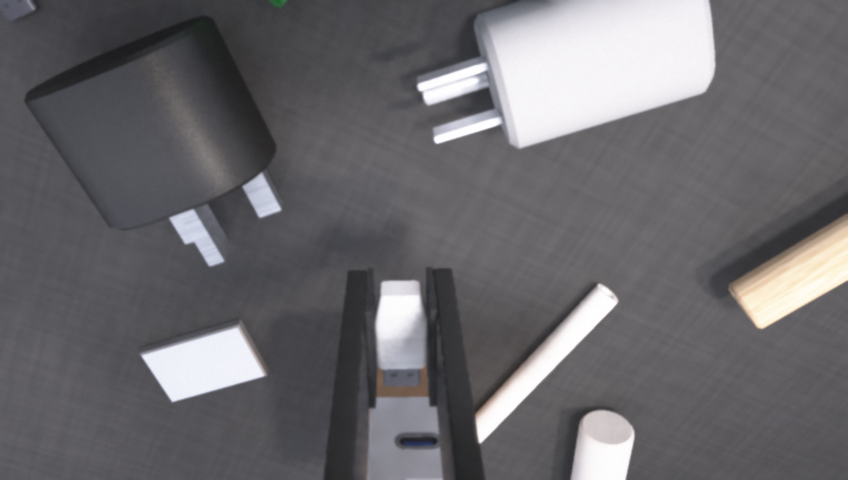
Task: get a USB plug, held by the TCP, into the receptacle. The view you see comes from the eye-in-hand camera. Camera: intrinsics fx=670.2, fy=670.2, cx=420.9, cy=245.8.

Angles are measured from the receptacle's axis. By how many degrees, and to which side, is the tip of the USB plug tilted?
2° to the right
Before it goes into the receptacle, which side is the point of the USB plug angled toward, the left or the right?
It's angled toward the right.
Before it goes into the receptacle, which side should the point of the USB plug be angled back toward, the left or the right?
It should be angled back toward the left.
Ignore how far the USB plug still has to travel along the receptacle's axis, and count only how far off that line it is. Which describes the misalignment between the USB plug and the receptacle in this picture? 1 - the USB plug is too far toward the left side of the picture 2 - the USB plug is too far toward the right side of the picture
1
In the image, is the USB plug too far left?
Yes
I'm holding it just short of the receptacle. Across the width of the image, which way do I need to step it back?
To the right.
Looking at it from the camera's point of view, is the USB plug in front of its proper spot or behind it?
behind
